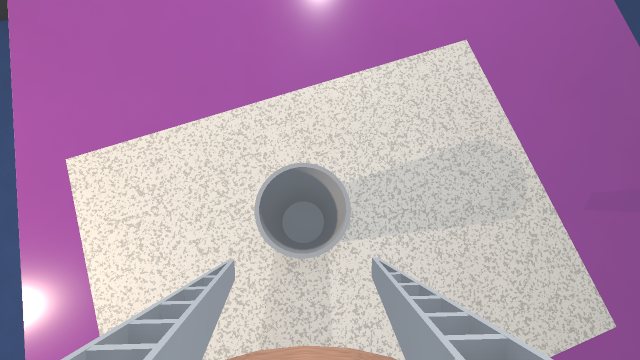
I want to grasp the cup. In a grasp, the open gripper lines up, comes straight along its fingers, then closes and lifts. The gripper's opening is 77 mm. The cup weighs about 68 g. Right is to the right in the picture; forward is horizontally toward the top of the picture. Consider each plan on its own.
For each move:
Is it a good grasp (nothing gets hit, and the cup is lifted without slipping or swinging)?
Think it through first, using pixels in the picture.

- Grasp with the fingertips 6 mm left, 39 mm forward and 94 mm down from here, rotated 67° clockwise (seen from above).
Open fingertips: (280, 178) and (314, 259)
Their height above the table: 64 mm
Way in: clear.
The fingers overlap it by 43 mm from their tips.
Width at the pads: 70 mm
Once gripped, the pads press on it about 5° from head-on.
Weight: about 68 g
Center of mass: (303, 217)
The pads can hold that.
Answer: Yes.

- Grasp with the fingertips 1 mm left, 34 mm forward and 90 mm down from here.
Open fingertips: (258, 223) and (347, 222)
Their height above the table: 68 mm
Way in: clear.
The fingers overlap it by 39 mm from their tips.
Width at the pads: 69 mm
Once gripped, the pads press on it about 20° from head-on.
Weight: about 68 g
Center of mass: (303, 217)
The pads can hold that.
Answer: Yes.

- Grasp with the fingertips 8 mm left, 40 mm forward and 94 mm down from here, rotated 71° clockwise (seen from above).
Open fingertips: (282, 177) and (310, 259)
Their height above the table: 64 mm
Way in: clear.
The fingers overlap it by 43 mm from their tips.
Width at the pads: 69 mm
Once gripped, the pads press on it about 20° from head-on.
Weight: about 68 g
Center of mass: (303, 217)
The pads can hold that.
Answer: Yes.

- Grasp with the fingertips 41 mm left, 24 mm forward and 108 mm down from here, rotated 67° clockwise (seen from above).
Open fingertips: (243, 197) and (274, 276)
Their height above the table: 50 mm
Way in: clear.
Between the pads: nothing. They close 7 mm to the side of it.
Answer: No.

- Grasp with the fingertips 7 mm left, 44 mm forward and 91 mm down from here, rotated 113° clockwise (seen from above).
Open fingertips: (278, 253) and (313, 172)
Their height above the table: 68 mm
Way in: clear.
The fingers overlap it by 39 mm from their tips.
Width at the pads: 70 mm
Once gripped, the pads press on it about 20° from head-on.
Weight: about 68 g
Center of mass: (303, 217)
The pads can hold that.
Answer: Yes.

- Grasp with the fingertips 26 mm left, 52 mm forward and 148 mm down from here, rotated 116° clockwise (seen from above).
Open fingertips: (262, 244) and (295, 179)
Their height above the table: 10 mm
Way in: clear.
The fingers overlap it by 20 mm from their tips.
They only catch its edge, so the first finger pushes it aside.
Answer: No.

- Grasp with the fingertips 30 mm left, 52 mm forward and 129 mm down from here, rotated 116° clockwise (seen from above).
Open fingertips: (256, 243) and (291, 174)
Their height above the table: 29 mm
Way in: clear.
The fingers overlap it by 14 mm from their tips.
They only catch its edge, so the first finger pushes it aside.
Answer: No.

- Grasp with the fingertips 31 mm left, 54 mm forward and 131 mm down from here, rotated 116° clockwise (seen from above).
Open fingertips: (256, 242) and (291, 174)
Their height above the table: 27 mm
Way in: clear.
The fingers overlap it by 10 mm from their tips.
They only catch its edge, so the first finger pushes it aside.
Answer: No.
